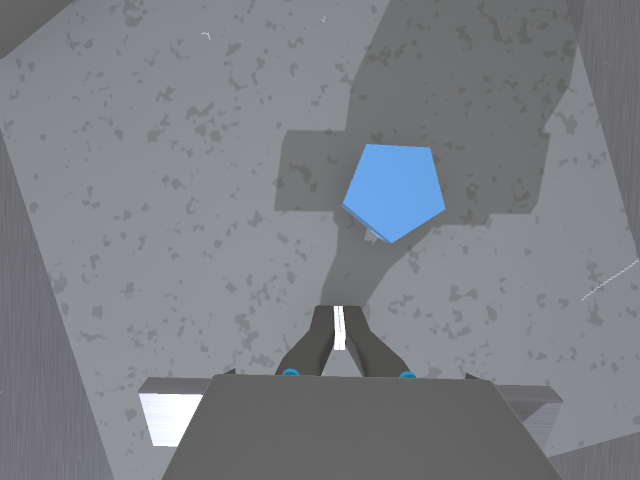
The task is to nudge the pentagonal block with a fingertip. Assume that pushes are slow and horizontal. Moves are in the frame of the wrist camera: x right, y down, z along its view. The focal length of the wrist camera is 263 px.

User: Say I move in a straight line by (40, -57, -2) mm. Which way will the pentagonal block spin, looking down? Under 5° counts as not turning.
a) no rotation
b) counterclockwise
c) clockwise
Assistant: b
